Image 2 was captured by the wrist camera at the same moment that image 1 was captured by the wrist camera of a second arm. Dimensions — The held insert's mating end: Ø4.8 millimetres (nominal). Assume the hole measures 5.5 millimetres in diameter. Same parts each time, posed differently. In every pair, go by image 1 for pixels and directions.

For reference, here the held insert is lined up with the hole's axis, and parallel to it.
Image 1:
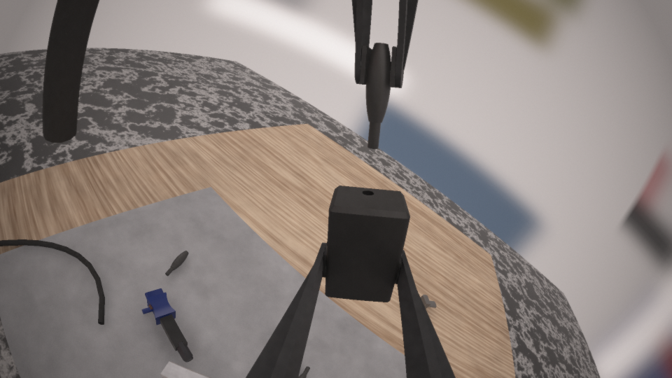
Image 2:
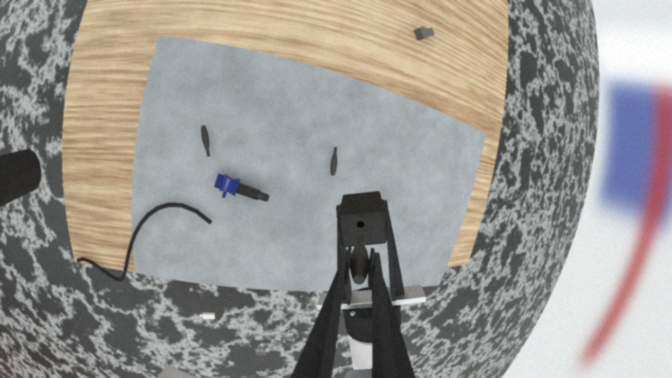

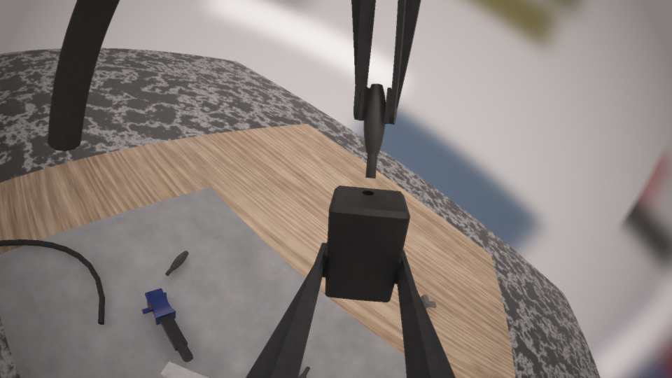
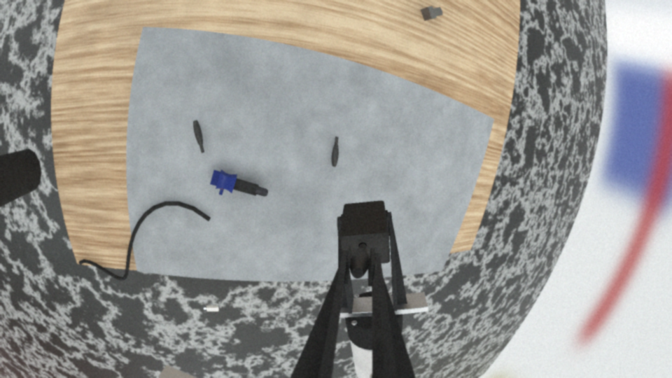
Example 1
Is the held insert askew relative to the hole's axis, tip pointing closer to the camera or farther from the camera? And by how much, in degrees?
closer, 19°

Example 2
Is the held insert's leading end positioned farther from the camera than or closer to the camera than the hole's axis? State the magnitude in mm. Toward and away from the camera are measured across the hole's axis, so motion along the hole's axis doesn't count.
farther, 3.3 mm
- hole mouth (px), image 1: [368, 192]
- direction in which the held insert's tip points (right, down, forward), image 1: [-0.08, 0.99, 0.07]

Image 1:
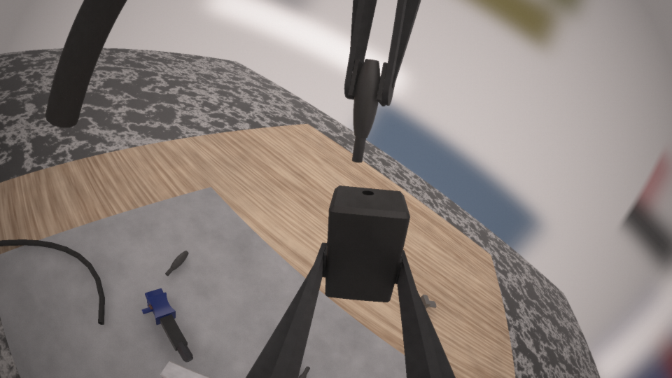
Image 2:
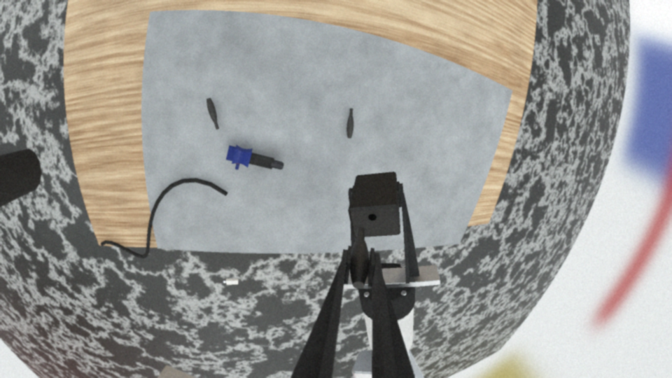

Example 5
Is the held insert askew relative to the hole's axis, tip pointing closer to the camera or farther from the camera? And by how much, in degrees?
farther, 1°

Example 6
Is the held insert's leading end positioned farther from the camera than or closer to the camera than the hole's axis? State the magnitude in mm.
farther, 1.1 mm
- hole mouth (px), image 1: [368, 192]
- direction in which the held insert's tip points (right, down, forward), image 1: [-0.12, 0.90, 0.41]

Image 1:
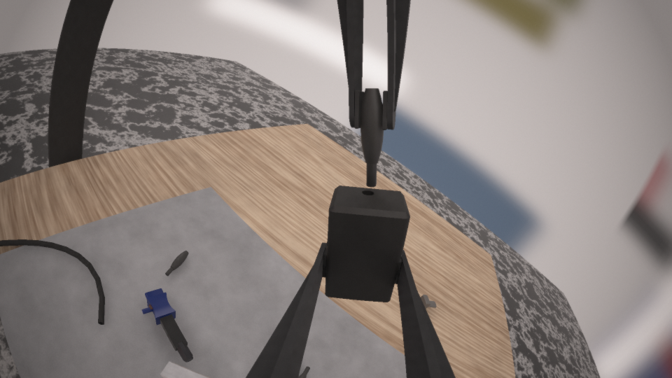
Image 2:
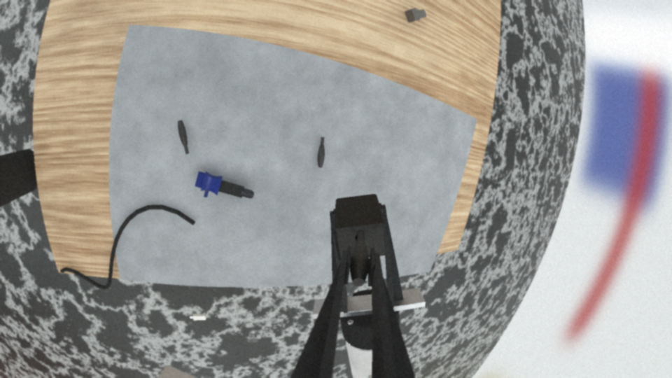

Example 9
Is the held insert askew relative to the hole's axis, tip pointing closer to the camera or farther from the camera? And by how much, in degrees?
farther, 1°

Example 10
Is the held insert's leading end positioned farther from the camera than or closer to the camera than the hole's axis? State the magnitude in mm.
farther, 3.8 mm
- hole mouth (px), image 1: [368, 192]
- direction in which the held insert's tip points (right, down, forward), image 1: [0.03, 0.92, 0.40]

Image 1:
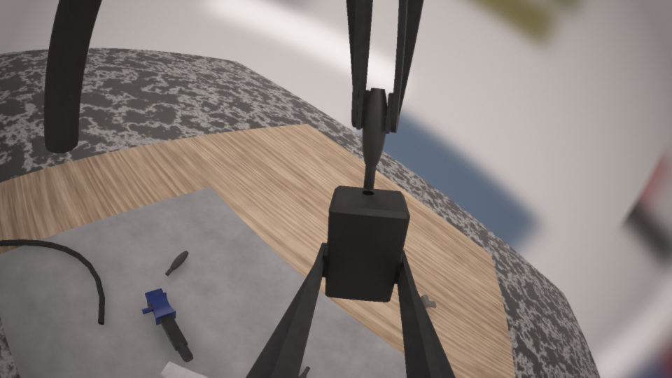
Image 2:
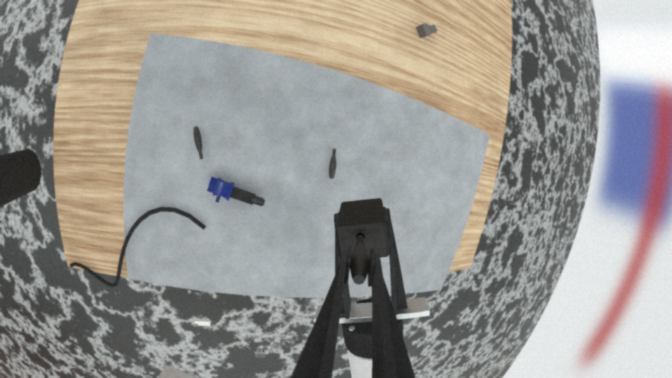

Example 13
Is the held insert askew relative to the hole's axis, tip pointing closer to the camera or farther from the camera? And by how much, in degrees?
0°

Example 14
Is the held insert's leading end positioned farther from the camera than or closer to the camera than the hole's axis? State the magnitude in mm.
farther, 0.2 mm
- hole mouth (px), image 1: [368, 192]
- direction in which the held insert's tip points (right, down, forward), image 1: [-0.05, 0.92, 0.40]
